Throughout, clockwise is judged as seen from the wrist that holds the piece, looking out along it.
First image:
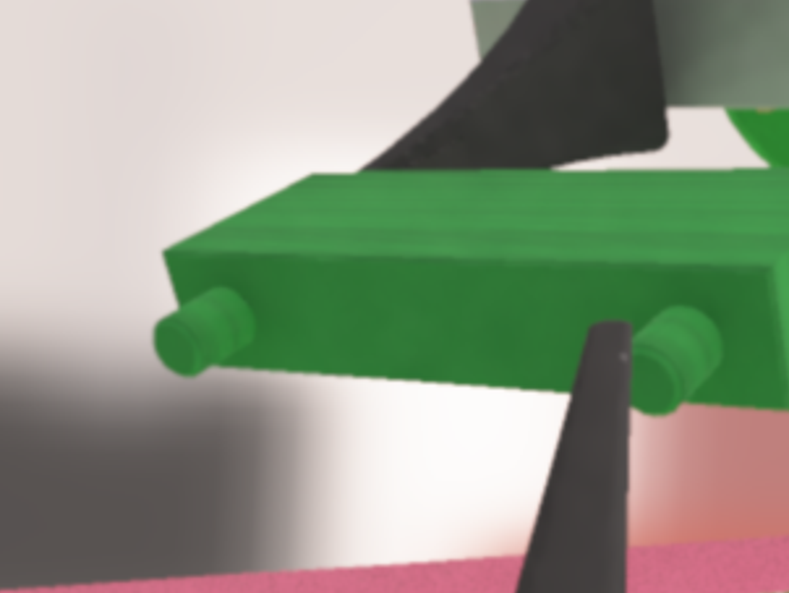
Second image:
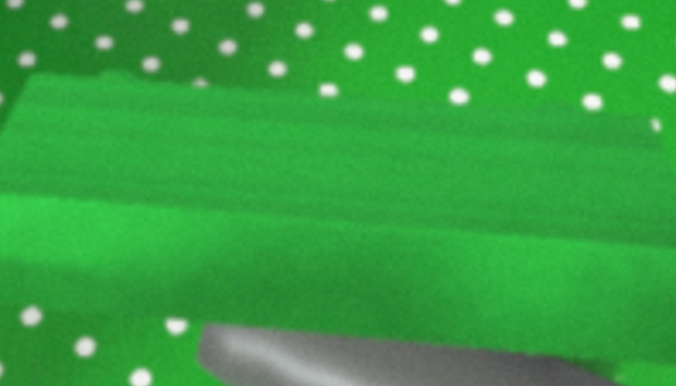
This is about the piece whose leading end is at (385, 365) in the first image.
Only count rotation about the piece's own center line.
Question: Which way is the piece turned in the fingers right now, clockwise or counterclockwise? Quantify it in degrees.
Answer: Clockwise, 1°
